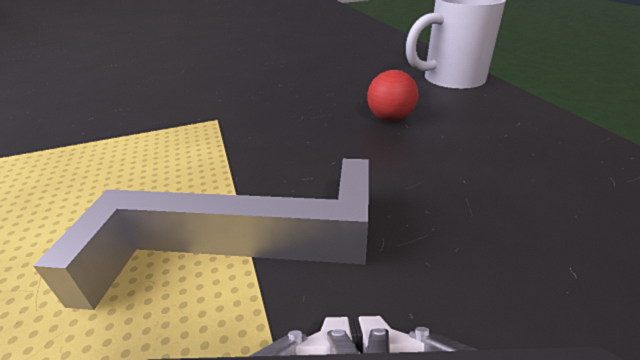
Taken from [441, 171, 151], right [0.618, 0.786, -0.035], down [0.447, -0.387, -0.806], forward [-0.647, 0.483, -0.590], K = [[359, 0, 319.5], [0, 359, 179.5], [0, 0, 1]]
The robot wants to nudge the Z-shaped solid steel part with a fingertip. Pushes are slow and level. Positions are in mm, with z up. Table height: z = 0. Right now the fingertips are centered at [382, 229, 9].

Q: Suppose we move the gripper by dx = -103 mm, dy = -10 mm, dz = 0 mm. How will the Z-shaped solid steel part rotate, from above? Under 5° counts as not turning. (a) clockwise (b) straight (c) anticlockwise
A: c

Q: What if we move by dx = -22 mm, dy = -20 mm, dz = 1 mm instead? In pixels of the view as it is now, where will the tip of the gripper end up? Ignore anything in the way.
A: [283, 326]

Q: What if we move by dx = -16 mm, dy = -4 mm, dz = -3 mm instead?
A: [322, 320]

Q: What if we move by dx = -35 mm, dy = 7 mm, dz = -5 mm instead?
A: [316, 282]
